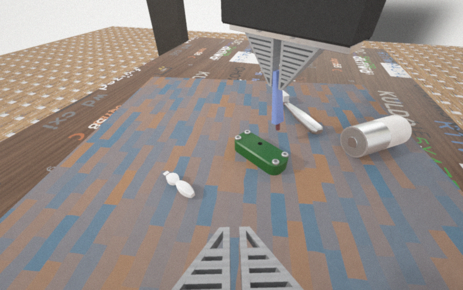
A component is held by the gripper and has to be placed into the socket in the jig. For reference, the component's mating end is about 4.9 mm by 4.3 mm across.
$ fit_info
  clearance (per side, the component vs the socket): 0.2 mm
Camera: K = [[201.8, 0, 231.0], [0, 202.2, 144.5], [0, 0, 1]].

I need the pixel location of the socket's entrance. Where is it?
(260, 143)
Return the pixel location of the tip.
(277, 129)
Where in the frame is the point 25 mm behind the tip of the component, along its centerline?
(277, 108)
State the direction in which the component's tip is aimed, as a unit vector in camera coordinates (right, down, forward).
[0.13, 0.85, 0.51]
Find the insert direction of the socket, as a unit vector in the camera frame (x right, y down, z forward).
[0.01, 0.77, 0.64]
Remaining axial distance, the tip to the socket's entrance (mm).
2.0 mm
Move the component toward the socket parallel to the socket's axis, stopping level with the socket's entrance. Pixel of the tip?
(277, 131)
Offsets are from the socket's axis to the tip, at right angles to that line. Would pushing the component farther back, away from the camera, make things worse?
Yes
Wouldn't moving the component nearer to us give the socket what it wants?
Yes
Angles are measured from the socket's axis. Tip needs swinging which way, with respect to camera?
Away from the camera.
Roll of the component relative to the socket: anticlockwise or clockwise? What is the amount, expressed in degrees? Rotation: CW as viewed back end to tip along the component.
Unclear from this view: somewhere between 22 degrees clockwise and 56 degrees anticlockwise. I'd look again from closer, or from another side.
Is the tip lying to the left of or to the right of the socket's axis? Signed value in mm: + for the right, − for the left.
16.7
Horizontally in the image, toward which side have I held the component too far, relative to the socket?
The right.
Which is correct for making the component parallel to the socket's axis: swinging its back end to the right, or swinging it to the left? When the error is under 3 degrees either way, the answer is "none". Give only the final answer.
right
